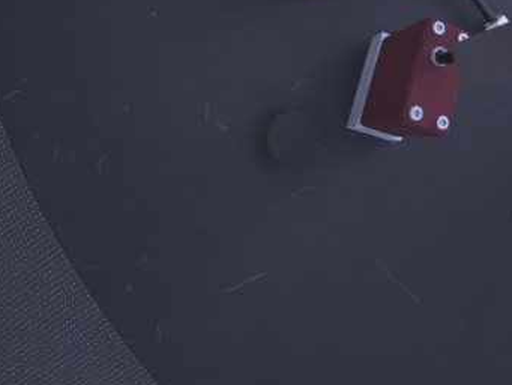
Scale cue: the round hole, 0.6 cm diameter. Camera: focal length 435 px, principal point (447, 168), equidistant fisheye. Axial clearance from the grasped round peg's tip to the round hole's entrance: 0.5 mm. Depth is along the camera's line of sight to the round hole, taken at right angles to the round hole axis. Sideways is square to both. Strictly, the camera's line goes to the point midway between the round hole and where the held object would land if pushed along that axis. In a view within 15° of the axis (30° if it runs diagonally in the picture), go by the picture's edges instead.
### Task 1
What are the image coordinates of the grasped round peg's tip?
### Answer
(442, 57)
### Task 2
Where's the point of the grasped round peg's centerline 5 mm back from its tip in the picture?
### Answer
(447, 57)
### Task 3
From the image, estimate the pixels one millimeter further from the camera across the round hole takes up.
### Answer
1.9
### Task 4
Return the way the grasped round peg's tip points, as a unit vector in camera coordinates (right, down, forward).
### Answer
[-0.47, -0.18, 0.87]
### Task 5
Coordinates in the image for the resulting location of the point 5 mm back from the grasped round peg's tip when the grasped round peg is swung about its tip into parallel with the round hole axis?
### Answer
(448, 56)
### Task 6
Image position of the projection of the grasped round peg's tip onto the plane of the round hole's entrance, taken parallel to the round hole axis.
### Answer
(441, 58)
